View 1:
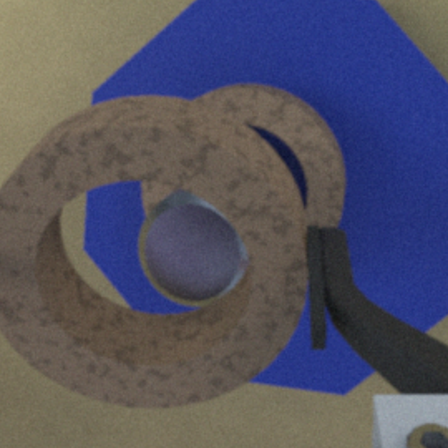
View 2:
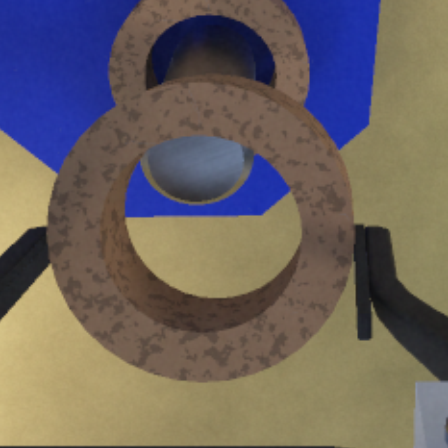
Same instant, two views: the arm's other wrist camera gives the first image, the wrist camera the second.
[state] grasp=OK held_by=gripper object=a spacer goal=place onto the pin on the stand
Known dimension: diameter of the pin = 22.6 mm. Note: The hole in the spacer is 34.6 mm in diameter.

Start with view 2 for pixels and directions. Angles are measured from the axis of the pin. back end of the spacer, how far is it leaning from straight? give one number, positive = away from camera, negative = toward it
-13.5°
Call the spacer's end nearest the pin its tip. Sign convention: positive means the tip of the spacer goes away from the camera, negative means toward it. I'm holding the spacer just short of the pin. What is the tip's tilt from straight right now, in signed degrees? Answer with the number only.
13.5
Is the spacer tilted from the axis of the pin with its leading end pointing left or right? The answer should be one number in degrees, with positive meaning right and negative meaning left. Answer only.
9.6
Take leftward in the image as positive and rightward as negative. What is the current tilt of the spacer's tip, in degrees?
-9.6°
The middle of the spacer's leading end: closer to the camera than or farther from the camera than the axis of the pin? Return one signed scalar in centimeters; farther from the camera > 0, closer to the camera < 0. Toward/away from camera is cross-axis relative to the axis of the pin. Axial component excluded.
0.6
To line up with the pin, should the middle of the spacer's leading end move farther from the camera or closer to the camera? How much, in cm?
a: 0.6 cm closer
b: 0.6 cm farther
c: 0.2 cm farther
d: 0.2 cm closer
a
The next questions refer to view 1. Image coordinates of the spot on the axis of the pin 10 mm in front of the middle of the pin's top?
[176, 272]
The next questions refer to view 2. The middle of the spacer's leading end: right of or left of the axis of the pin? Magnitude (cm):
0.5 cm right
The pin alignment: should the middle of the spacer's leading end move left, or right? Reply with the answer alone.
Left
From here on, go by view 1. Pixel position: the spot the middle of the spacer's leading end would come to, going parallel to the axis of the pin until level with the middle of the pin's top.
[172, 218]
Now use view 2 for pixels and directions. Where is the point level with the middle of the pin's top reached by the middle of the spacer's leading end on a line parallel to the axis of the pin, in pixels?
[217, 187]
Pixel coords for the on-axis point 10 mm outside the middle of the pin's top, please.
[191, 187]
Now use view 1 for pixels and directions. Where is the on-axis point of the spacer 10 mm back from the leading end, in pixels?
[147, 267]
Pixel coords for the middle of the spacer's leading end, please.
[158, 232]
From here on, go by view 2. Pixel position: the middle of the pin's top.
[196, 161]
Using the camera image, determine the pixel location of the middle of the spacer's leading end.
[215, 210]
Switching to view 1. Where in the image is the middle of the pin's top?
[192, 252]
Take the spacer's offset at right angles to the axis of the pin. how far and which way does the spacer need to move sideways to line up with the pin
4 mm right
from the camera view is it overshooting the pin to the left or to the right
to the left
